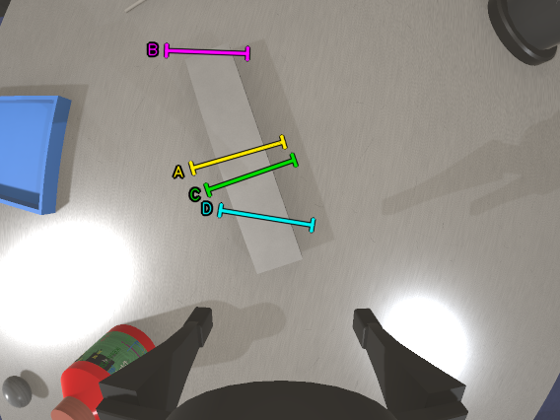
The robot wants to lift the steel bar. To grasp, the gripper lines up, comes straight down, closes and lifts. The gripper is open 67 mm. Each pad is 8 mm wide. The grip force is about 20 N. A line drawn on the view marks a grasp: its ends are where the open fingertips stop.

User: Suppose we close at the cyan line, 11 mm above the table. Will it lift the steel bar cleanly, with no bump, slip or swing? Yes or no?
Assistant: No
